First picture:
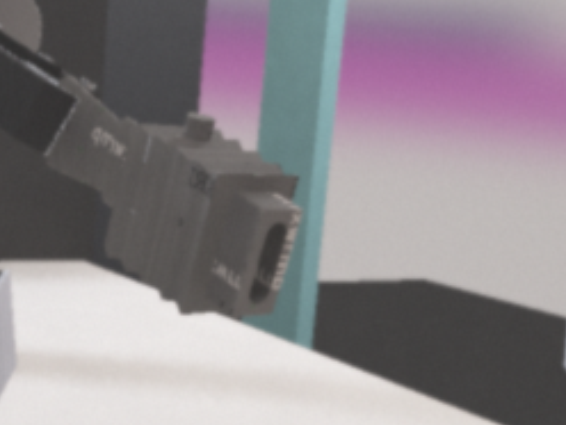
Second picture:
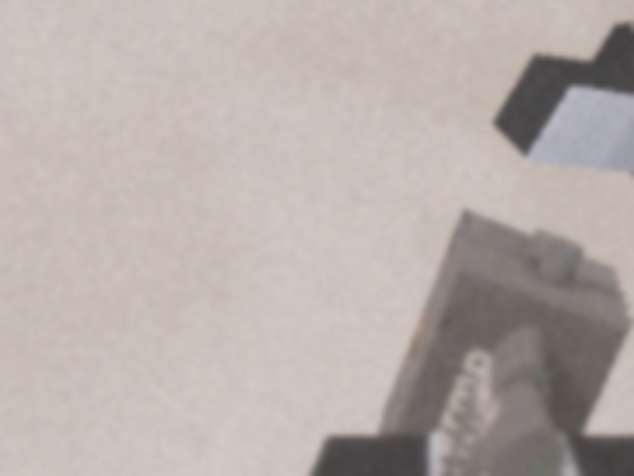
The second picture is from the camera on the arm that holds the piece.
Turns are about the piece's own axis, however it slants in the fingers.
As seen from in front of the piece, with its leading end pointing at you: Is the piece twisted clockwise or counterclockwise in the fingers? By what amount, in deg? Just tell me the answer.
counterclockwise, 21.3 degrees

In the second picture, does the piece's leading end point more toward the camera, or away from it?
away

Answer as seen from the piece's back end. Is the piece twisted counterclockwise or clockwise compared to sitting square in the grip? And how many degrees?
clockwise, 21.3 degrees

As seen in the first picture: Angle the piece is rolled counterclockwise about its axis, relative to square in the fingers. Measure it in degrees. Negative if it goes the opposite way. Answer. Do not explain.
21.3

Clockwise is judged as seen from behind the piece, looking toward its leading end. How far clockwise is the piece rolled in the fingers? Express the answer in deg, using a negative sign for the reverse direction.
21.3
